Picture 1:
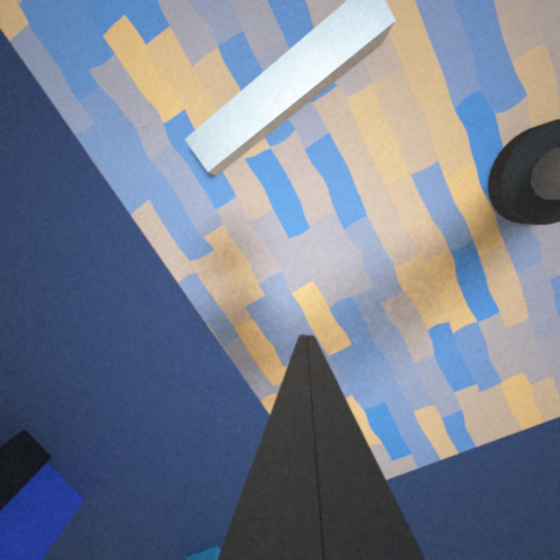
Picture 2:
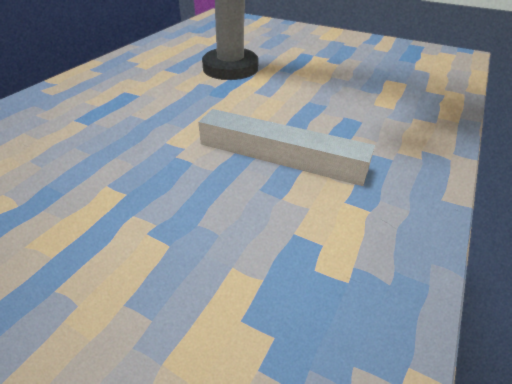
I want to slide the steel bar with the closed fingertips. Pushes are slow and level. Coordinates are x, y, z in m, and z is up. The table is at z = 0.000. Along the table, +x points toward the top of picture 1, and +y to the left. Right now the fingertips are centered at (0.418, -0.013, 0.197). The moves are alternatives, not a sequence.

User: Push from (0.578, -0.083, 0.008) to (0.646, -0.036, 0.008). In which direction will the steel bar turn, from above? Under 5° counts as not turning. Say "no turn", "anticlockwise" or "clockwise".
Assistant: anticlockwise

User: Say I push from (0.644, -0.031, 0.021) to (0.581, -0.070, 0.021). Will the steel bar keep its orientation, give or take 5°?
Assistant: No

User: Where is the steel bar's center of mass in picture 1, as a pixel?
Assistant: (283, 91)

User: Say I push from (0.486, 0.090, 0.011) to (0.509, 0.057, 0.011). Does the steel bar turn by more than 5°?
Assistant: No

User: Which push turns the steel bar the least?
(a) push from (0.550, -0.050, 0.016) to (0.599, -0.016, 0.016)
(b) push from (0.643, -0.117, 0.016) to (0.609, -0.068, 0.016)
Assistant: (b)

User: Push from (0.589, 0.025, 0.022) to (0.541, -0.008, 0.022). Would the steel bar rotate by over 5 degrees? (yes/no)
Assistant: yes

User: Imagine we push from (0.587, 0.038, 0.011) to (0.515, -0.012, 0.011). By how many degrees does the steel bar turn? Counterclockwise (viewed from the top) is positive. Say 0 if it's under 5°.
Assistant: 39

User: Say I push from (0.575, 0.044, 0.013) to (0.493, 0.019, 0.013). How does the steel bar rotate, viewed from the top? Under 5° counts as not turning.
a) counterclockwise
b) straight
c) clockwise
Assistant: a

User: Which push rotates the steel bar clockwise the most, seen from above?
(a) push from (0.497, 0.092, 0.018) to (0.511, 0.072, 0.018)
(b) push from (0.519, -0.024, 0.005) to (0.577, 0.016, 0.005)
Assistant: (b)

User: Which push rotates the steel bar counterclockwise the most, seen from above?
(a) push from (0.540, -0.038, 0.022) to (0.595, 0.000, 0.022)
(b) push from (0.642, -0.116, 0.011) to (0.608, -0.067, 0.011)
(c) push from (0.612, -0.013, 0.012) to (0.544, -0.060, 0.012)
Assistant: (a)
